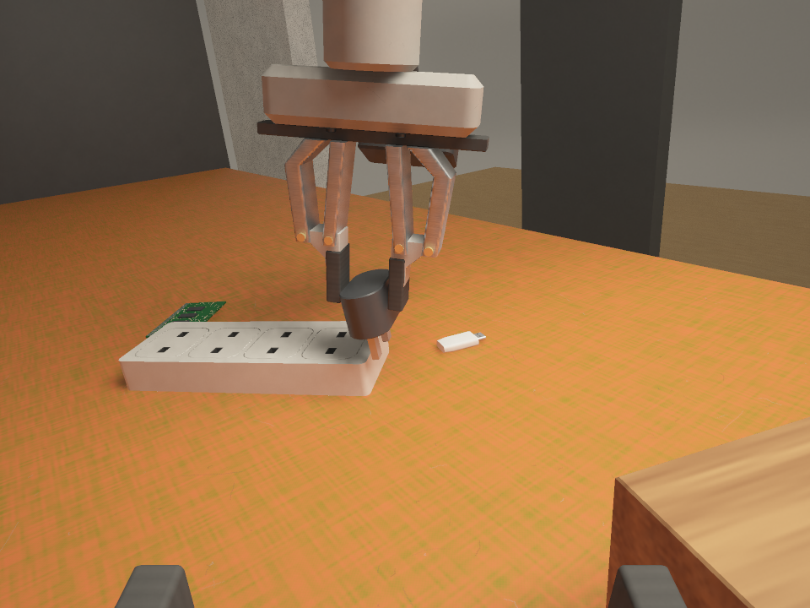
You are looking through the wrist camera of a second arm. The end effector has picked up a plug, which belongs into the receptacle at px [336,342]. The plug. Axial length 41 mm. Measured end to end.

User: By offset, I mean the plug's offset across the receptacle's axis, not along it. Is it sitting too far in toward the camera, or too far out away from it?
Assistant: Too far in toward the camera

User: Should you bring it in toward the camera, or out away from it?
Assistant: Out away from it

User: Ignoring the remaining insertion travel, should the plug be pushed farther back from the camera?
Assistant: Yes.

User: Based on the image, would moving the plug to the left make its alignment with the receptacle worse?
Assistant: No

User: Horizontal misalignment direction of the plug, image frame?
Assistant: right

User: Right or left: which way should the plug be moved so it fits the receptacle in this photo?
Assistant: left

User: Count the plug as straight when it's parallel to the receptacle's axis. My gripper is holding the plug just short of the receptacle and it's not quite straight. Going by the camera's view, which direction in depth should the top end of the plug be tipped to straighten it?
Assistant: Toward the camera

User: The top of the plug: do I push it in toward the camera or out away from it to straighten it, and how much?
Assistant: In toward the camera, 2 degrees

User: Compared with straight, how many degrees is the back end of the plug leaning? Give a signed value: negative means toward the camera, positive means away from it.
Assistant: +2°

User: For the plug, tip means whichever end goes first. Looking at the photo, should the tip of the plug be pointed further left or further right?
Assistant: It should be pointed further left.
